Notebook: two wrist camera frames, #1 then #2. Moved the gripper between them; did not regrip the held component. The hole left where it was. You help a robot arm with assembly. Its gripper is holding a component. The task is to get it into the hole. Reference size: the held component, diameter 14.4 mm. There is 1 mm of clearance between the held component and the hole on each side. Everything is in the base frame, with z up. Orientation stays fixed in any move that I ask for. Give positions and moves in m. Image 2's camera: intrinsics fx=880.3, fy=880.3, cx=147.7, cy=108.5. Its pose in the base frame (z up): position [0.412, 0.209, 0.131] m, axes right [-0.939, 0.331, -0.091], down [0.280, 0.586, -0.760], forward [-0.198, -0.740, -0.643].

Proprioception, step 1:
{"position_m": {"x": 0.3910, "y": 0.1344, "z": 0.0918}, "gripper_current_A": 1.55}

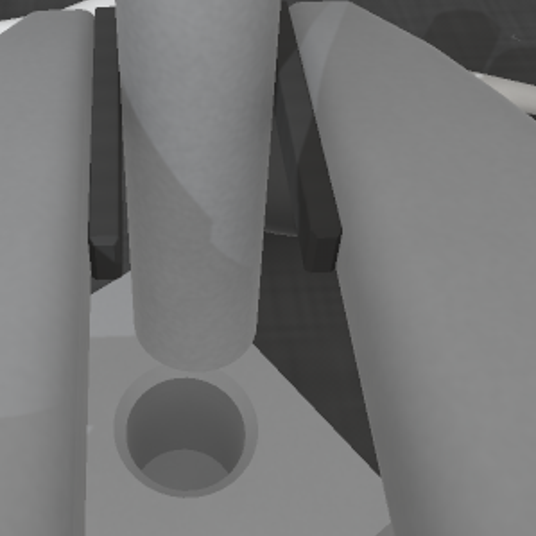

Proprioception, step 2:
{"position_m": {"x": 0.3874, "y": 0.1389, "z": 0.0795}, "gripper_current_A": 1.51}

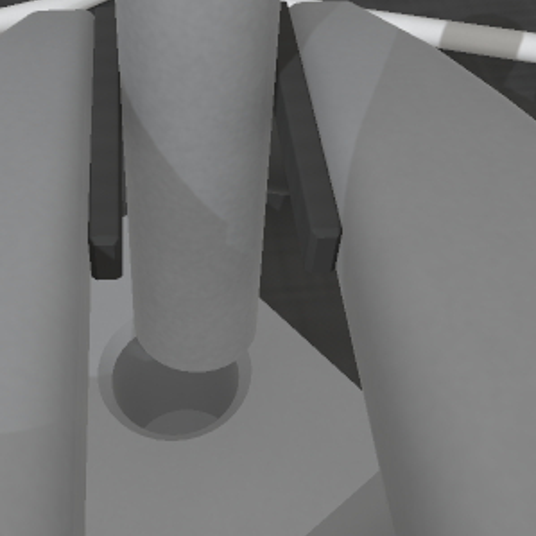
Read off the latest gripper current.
1.51 A
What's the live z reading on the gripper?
0.0795 m
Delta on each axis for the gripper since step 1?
{"x": -0.0036, "y": 0.0045, "z": -0.0123}
